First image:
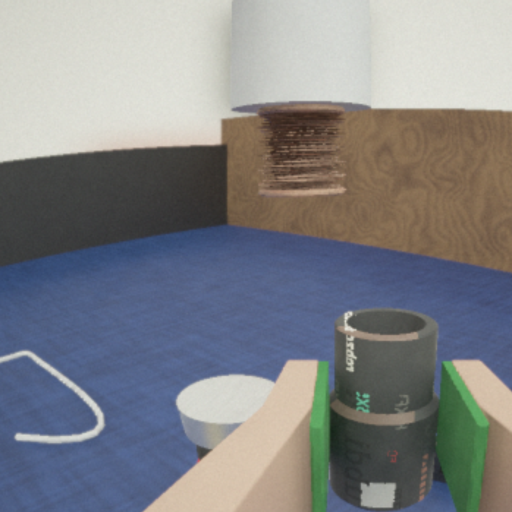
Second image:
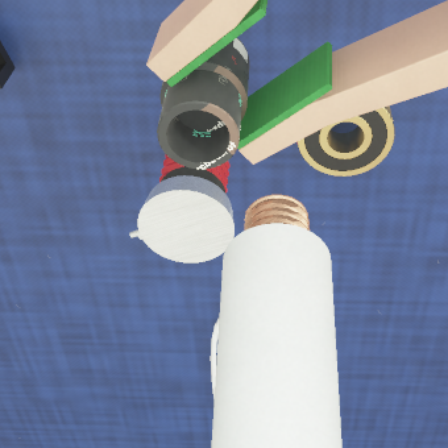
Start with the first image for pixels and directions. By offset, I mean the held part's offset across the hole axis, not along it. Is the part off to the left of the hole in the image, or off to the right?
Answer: It's off to the left.
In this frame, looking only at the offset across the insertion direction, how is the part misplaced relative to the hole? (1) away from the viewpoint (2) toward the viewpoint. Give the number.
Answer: 2
